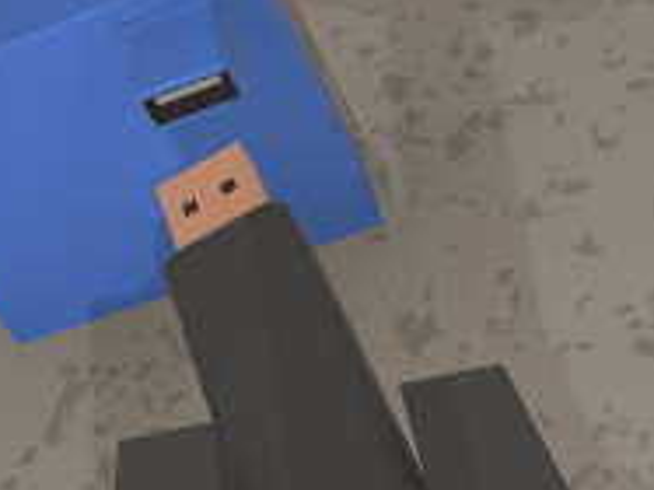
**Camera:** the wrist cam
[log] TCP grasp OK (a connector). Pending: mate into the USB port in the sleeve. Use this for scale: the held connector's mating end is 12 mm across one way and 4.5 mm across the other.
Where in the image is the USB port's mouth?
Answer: (191, 98)

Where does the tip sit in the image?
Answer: (203, 173)

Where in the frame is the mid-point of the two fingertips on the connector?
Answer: (325, 460)

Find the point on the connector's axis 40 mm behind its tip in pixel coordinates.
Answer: (326, 479)

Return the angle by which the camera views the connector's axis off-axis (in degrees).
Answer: 49°

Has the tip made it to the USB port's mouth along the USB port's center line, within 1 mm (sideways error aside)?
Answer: no

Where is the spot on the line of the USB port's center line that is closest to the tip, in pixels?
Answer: (204, 184)

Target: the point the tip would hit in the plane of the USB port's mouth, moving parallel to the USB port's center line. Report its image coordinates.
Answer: (190, 88)

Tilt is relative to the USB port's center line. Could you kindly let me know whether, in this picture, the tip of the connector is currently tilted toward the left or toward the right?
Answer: The tip is tilted toward the left.

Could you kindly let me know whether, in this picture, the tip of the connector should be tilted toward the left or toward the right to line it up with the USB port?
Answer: The tip should be tilted toward the right.

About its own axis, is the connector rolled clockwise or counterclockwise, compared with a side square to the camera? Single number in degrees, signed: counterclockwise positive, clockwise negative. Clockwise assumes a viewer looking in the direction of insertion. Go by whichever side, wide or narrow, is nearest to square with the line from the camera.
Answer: 11

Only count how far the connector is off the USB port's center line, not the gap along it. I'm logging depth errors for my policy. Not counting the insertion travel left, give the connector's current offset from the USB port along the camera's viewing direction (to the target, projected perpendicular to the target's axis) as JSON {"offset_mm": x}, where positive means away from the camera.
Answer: {"offset_mm": -2}

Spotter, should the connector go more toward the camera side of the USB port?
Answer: No

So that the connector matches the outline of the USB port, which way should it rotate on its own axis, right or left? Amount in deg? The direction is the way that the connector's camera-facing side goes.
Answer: right, 3°
